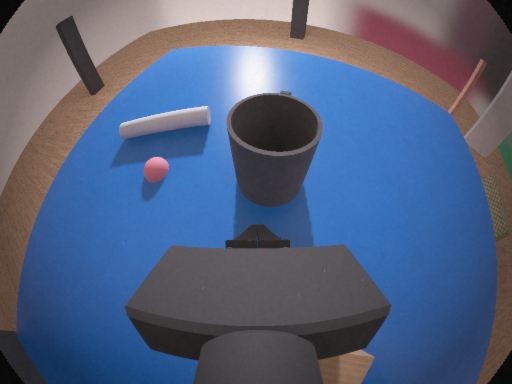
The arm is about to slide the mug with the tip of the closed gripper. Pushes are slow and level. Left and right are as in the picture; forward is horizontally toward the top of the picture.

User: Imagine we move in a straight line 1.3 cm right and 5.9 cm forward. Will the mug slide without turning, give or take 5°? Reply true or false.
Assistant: true

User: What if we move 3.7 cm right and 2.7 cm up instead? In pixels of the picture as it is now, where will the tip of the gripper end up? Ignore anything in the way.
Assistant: (303, 216)

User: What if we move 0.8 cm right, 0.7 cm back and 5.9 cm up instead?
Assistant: (270, 211)
